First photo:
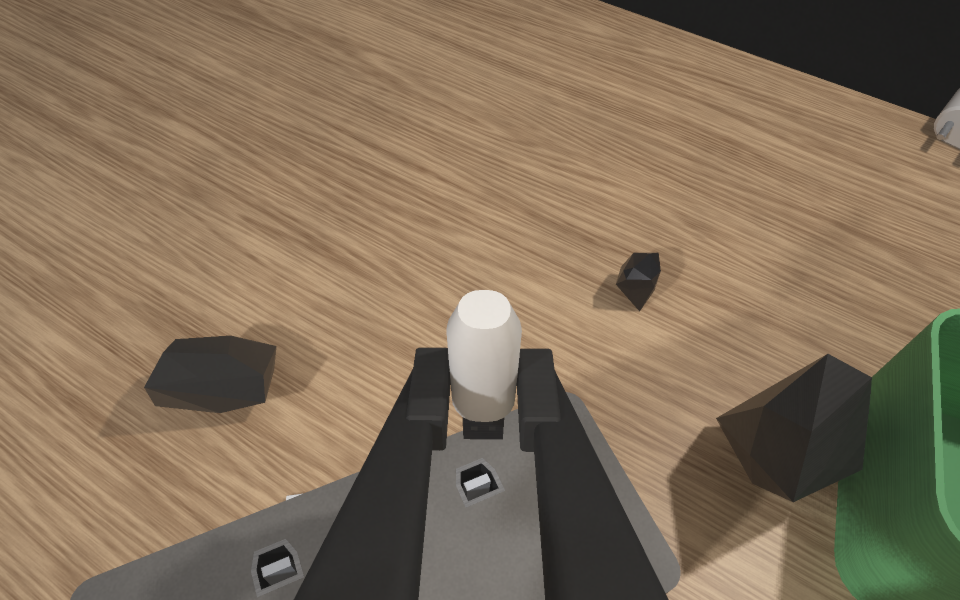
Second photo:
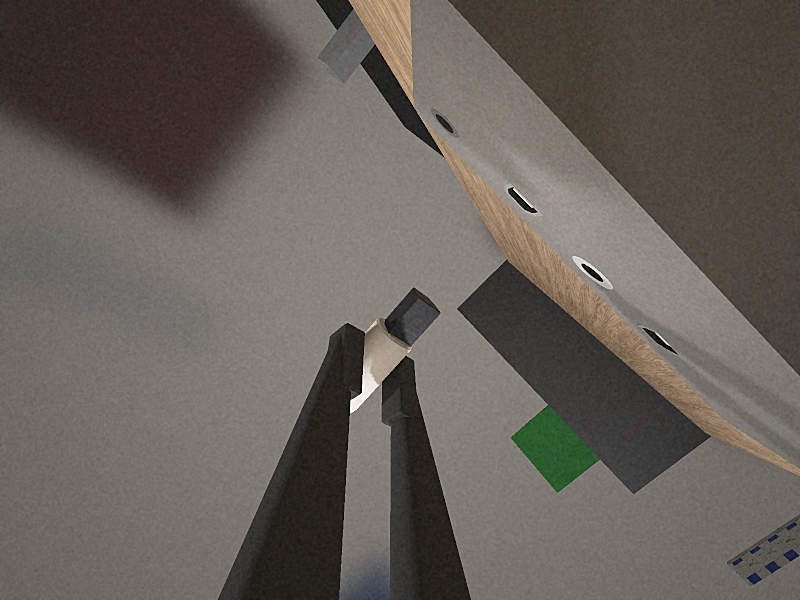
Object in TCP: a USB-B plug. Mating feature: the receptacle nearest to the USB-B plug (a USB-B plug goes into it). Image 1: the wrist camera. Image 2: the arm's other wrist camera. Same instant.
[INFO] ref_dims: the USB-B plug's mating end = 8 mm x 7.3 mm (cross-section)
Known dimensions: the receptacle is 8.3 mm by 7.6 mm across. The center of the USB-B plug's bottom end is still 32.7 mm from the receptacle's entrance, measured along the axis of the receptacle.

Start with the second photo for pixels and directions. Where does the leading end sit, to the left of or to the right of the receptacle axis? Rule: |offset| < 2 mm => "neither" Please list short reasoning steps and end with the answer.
Leading end at (425, 298), receptacle at (521, 200)
Gap along the axis ≈ 32.7 mm
Pushed straight in, it lands at (520, 200)
Its miss has a component of 0.1 px left
Scale that way ≈ 4.21 px/mm
Offset = 0.1 / 4.21 = 0.0 mm
=> neither
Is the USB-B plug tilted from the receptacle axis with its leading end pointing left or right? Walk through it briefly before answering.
Leading end at (425, 298)
20 mm back along its center line: (376, 353)
If it were straight, that would be at (373, 351)
The difference has a component of 3.4 px right
At about 3.75 px/mm, that's 3.4 / 3.75 = 0.9 mm
Its tail end leans asin(0.9 / 20) = 3° that way, so its leading end points left
=> left
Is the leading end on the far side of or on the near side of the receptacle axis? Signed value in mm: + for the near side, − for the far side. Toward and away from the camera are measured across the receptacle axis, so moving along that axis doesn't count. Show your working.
The second photo: leading end at (425, 298), receptacle at (521, 200)
The first photo: leading end at (483, 423), receptacle at (477, 481)
Let g be the gap along the axis, d the offset away from the second photo's camera, and s the offset to the right in the second photo
s ≈ 0.0 mm
In the second photo it looks 31.9 mm out along the axis: 0.97 g + 0.22 d = 31.9
In the first photo it looks -0.1 mm across the axis (right is positive): -0.64 d - 0.77 s = -0.1
Solving: g = 32.9 mm, d = 0.2 mm
=> -0.2
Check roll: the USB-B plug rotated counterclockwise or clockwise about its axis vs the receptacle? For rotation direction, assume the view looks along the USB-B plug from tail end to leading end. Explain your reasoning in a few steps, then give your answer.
Across its leading end, its midline runs from (414, 290) to (436, 305)
Matched to the receptacle, that would run from (413, 288) to (437, 308)
So it's rolled about 25° clockwise
=> clockwise
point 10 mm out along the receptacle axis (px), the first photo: (478, 465)
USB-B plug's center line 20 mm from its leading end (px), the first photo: (483, 377)
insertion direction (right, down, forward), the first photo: [-0.03, 0.58, 0.81]
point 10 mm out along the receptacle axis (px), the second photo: (490, 232)
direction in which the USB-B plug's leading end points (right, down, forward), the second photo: [0.64, -0.74, -0.20]
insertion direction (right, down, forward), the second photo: [0.68, -0.71, -0.19]
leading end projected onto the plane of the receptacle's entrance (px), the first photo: (477, 480)
